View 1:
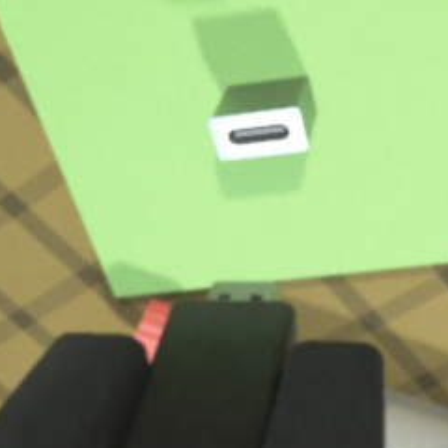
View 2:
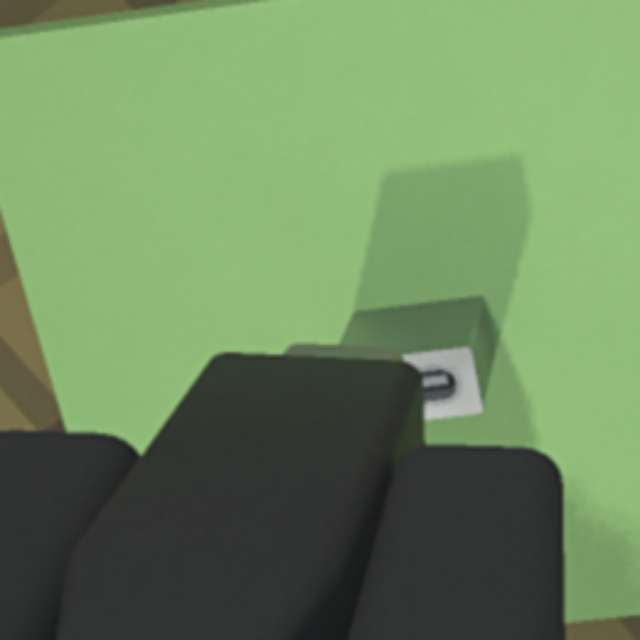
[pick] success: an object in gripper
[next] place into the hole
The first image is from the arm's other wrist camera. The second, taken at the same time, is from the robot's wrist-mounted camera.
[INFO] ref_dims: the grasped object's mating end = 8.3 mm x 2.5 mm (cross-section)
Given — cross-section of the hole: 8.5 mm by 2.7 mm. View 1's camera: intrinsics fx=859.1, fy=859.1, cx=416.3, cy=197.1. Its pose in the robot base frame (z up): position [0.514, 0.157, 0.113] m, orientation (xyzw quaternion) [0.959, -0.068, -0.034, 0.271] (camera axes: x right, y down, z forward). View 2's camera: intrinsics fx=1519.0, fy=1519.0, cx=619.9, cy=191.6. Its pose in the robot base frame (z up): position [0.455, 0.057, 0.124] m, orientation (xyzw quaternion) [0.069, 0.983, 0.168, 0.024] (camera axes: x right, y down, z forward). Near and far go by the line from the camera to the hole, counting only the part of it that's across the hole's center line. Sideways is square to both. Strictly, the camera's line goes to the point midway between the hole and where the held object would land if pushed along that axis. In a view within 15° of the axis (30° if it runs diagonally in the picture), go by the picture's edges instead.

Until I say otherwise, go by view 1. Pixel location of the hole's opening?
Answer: [258, 134]
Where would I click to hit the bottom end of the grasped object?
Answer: [246, 288]
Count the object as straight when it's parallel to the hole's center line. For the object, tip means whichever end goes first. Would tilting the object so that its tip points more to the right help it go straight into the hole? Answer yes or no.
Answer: yes
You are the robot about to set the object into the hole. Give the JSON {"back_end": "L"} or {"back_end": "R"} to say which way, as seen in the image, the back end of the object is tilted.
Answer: {"back_end": "R"}
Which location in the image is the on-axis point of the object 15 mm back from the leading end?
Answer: [222, 376]
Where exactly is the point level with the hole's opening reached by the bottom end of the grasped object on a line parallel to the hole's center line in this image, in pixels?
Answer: [272, 207]
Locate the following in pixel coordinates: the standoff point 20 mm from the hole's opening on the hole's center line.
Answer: [224, 218]
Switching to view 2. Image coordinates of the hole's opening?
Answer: [405, 388]
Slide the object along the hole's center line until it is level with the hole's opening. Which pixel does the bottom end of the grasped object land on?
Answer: [389, 260]
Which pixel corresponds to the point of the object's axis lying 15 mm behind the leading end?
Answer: [284, 475]
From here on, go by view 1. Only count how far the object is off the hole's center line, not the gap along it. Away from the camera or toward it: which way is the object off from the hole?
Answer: away
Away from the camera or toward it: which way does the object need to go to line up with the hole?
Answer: toward
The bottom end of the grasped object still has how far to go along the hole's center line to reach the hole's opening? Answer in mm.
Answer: 17.9 mm
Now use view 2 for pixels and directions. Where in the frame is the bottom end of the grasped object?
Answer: [344, 360]
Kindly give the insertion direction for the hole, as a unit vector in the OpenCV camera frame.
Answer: [0.02, -0.33, 0.94]
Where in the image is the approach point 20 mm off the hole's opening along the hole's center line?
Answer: [358, 522]
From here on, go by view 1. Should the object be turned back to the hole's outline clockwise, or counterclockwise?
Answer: counterclockwise
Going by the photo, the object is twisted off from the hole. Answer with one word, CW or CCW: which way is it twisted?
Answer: CW
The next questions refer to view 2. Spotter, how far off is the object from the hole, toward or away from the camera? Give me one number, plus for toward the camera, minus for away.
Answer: +10.1 mm
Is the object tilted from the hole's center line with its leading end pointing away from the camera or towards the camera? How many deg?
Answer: 1° towards
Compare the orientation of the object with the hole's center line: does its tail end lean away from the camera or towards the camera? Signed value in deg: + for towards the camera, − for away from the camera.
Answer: -1
